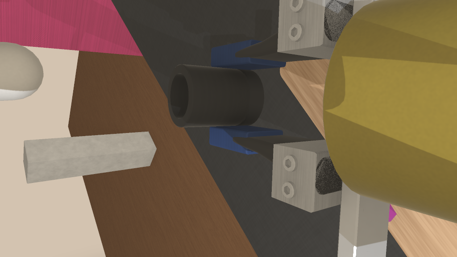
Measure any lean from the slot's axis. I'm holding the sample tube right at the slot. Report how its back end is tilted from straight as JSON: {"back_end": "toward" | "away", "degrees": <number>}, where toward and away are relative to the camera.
{"back_end": "toward", "degrees": 4}
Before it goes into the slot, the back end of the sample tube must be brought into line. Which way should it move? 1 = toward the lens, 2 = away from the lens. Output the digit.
2
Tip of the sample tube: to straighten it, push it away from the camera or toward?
Toward
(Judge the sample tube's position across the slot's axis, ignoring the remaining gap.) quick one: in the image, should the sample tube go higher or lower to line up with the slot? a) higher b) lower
b
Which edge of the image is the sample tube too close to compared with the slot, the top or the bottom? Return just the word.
top
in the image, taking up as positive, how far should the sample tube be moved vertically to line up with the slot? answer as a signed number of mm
-7.3 mm
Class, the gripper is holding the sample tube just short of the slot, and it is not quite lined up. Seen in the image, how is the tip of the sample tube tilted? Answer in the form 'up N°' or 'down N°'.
up 4°
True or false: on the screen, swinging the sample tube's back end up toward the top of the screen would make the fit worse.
False
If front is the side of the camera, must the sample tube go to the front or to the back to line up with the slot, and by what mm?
To the front, 2.7 mm.
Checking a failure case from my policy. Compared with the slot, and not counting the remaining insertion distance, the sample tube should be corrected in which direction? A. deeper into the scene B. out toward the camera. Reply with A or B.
B
